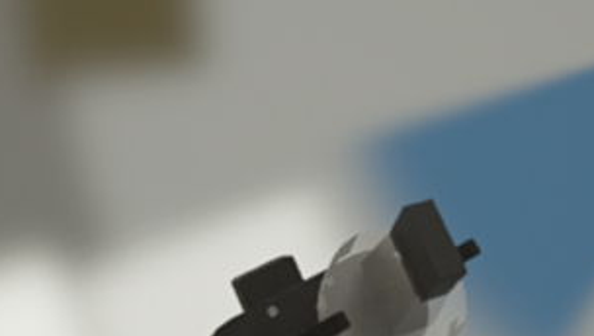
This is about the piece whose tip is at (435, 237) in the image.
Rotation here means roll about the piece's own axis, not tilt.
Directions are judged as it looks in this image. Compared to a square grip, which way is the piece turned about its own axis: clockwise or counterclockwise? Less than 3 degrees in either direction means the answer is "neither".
clockwise

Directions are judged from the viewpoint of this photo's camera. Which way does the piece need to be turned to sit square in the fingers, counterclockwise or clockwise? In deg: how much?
11.1 degrees counterclockwise
